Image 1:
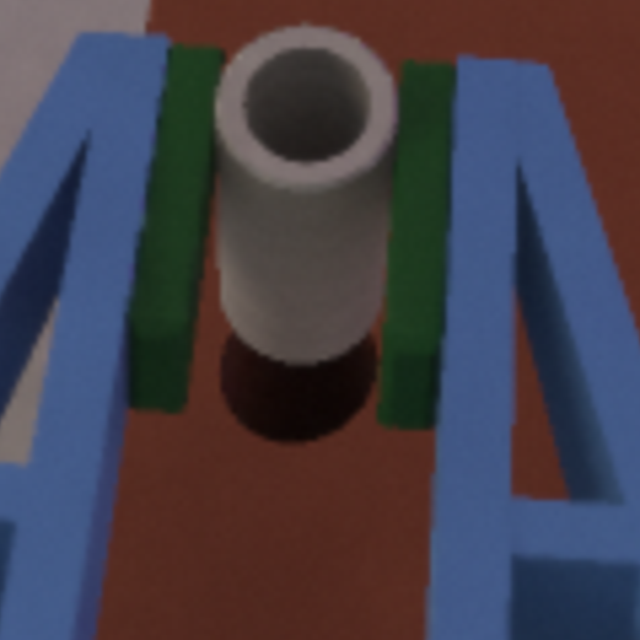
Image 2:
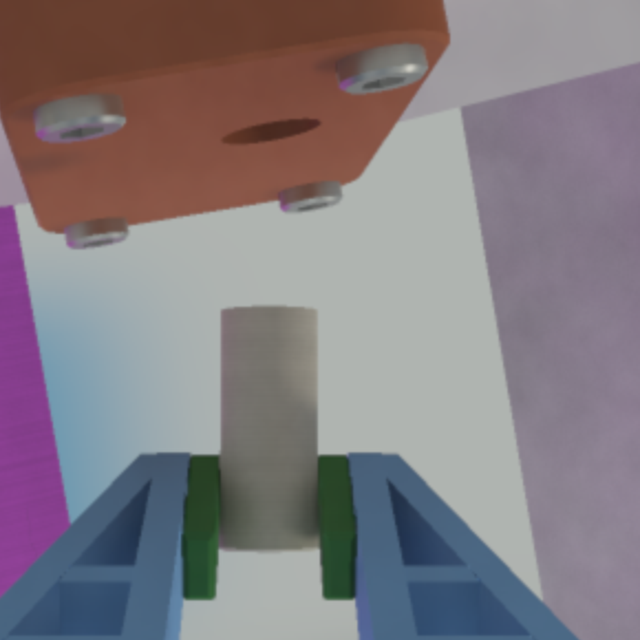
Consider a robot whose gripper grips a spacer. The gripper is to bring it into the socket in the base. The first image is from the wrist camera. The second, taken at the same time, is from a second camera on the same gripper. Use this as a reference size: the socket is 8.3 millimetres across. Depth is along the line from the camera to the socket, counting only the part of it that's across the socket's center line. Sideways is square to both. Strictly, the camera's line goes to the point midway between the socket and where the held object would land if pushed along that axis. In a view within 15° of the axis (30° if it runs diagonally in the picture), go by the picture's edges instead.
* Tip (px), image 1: [302, 284]
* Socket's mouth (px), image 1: [298, 366]
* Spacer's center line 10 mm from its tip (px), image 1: [304, 195]
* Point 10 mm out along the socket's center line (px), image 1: [264, 286]
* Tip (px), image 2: [269, 310]
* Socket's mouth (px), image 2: [271, 131]
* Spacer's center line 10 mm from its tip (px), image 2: [269, 435]
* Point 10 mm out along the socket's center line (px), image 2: [293, 251]
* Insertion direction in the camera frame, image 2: [-0.18, -0.98, 0.07]
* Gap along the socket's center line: 14.5 mm
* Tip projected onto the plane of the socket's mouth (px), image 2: [237, 133]
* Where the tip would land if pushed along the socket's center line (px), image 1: [349, 401]
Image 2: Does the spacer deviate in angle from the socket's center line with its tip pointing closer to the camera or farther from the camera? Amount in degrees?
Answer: 0°
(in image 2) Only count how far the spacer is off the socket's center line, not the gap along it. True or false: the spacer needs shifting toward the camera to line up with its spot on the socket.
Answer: False
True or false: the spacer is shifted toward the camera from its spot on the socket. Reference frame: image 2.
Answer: True
